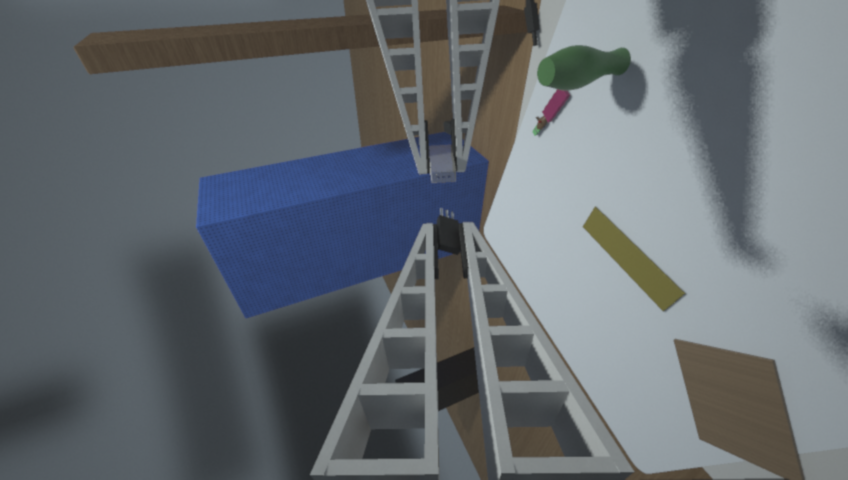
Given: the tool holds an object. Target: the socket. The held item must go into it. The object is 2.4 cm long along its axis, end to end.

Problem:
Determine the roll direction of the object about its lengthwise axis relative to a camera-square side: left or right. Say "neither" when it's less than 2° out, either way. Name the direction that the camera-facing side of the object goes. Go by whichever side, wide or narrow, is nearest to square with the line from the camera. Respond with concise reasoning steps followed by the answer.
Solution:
Across its leading end, its midline runs from [440, 208] to [452, 212]
Square to the camera, that would run from [439, 211] to [453, 210]
So it's rolled about 27° right
Answer: right
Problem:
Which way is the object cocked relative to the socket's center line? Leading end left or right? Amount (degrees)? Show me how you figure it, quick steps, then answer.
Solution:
Leading end at [446, 210]
20 mm back along its center line: [448, 241]
If it were straight, that would be at [450, 242]
The difference has a component of 1.8 px left
At about 2.56 px/mm, that's 1.8 / 2.56 = 0.7 mm
Its back end leans asin(0.7 / 20) = 2° that way, so its leading end points right
Answer: right, 2°
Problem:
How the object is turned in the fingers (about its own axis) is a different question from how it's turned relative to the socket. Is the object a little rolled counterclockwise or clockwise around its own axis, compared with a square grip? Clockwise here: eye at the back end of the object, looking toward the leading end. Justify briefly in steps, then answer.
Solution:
Across its leading end, its midline runs from [440, 208] to [452, 212]
Square in the fingers, that would run from [439, 210] to [453, 210]
So it's rolled about 24° clockwise
Answer: clockwise
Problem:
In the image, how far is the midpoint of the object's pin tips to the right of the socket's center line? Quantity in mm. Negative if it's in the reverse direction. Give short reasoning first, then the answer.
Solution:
Leading end at [446, 210], socket at [443, 177]
Gap along the axis ≈ 18.3 mm
Pushed straight in, it lands at [443, 186]
Its miss has a component of 1.4 px left
Scale that way ≈ 2.15 px/mm
Offset = 1.4 / 2.15 = 0.7 mm
Answer: -0.7
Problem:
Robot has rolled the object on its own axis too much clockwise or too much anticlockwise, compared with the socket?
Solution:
clockwise
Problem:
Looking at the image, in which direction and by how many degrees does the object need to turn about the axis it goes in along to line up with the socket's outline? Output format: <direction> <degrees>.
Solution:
counterclockwise 24
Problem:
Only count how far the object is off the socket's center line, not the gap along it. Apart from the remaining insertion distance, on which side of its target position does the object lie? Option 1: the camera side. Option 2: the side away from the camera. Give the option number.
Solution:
2
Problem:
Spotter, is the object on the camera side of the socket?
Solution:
No
